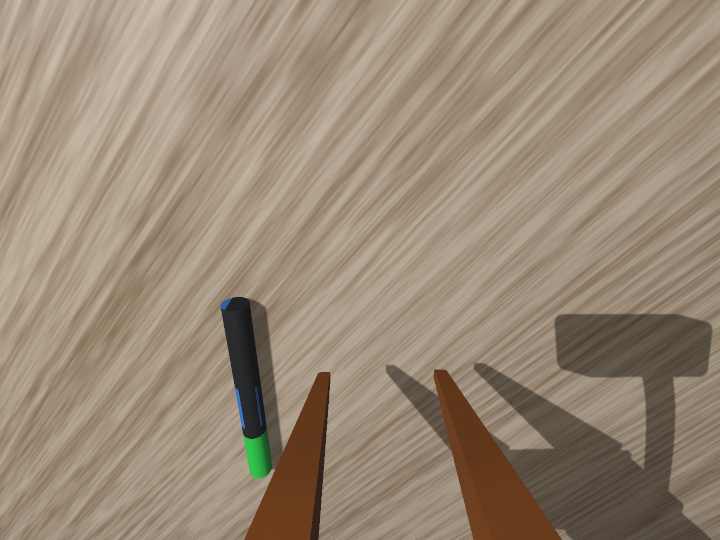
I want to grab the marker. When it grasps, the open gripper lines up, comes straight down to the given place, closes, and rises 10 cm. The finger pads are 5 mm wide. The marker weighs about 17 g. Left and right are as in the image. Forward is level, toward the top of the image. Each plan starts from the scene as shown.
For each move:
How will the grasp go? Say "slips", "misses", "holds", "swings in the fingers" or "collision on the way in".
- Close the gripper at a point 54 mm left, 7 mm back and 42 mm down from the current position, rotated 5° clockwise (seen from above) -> collision on the way in
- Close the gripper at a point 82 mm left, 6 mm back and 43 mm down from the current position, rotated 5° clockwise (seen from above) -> holds
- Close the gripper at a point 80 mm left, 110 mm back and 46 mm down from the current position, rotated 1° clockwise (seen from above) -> holds
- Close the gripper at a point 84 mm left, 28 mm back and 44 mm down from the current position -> holds
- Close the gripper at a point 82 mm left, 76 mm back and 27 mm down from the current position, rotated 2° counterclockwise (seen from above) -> misses
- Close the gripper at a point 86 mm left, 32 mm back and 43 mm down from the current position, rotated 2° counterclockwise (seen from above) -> holds
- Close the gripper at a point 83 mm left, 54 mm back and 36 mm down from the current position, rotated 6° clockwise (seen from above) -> slips
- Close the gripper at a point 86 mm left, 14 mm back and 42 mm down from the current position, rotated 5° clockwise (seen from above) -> holds
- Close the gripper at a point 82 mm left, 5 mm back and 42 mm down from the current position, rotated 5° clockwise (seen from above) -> holds
